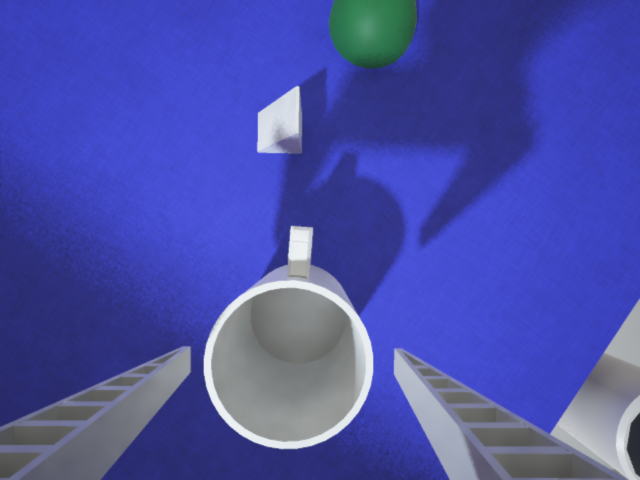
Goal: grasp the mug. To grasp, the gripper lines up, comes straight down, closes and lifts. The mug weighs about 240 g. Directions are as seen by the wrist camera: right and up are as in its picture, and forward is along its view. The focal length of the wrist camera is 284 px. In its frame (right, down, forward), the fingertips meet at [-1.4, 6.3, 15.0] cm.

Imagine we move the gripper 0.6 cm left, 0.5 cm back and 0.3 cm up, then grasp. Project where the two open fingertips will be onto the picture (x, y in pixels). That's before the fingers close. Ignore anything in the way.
[175, 356] and [385, 358]

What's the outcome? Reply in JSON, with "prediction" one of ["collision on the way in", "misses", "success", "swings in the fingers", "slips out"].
{"prediction": "success"}
